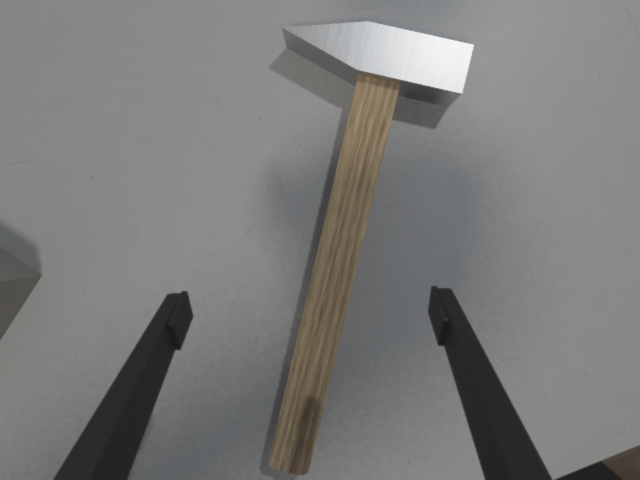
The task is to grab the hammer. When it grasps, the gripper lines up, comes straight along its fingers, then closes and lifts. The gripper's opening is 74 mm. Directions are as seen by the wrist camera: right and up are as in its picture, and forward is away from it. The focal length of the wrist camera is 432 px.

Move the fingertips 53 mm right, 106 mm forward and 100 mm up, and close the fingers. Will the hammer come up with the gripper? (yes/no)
yes
